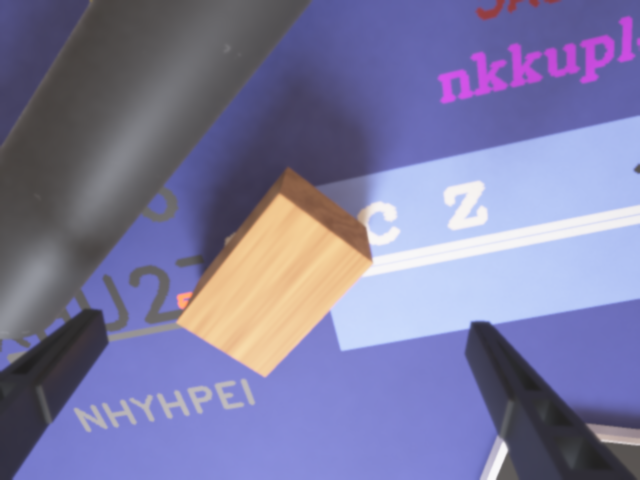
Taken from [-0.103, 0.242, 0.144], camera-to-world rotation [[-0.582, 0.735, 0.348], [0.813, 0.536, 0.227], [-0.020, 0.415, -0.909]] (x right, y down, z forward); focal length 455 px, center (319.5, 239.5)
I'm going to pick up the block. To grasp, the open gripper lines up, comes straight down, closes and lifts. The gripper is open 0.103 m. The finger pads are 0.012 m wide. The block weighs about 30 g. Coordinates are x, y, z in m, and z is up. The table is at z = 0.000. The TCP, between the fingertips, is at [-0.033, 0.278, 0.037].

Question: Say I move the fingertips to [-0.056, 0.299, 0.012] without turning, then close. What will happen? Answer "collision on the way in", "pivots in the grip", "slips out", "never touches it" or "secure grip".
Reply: collision on the way in

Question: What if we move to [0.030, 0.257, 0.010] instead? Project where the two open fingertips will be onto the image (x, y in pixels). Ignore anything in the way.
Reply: [18, 369] and [291, 378]

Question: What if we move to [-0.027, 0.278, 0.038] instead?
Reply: [94, 342] and [453, 353]
